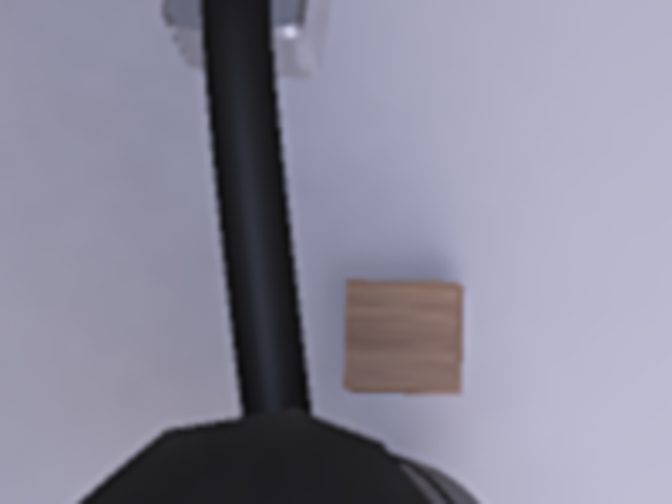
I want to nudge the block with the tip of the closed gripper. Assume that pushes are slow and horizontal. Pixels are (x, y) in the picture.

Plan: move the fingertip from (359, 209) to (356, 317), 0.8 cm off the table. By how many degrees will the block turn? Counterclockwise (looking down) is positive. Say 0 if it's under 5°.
31
